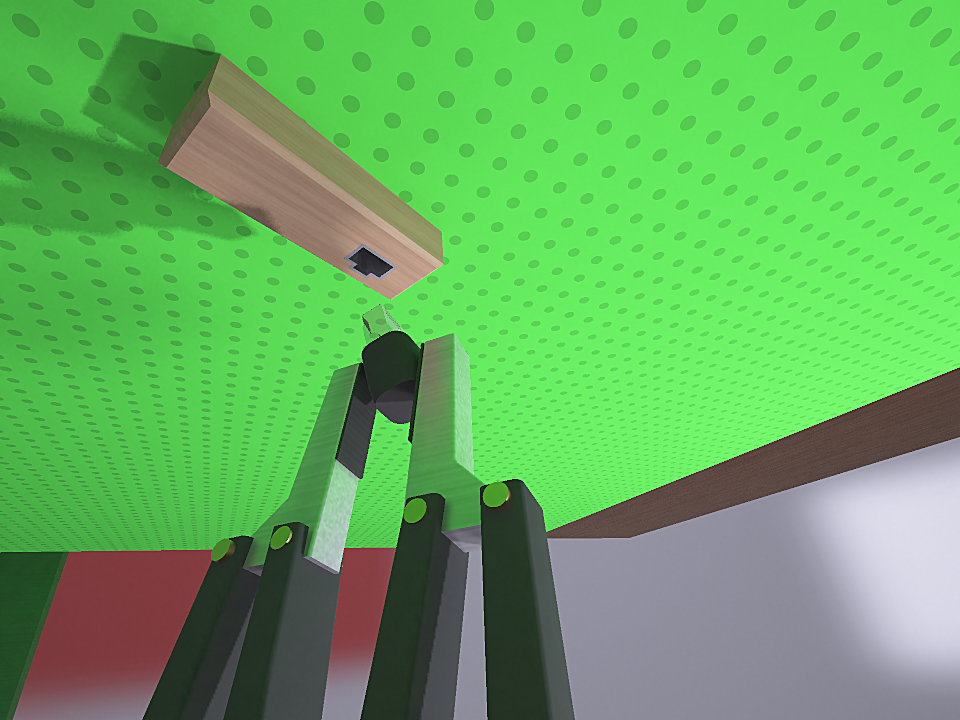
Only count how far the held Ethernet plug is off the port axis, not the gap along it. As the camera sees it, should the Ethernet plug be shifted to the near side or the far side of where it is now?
the near side
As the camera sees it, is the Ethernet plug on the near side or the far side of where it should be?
the far side
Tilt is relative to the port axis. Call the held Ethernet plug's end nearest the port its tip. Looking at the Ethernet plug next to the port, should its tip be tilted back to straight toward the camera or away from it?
Its tip should be tilted back toward the camera.
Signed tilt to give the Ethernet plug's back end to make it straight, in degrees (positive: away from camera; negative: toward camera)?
+18°
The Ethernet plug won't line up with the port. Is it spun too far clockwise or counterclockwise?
It's spun 17° too far clockwise.
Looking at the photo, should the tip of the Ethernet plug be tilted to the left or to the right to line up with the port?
To the right.
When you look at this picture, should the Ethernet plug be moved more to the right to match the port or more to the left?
left
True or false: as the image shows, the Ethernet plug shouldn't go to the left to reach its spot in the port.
False
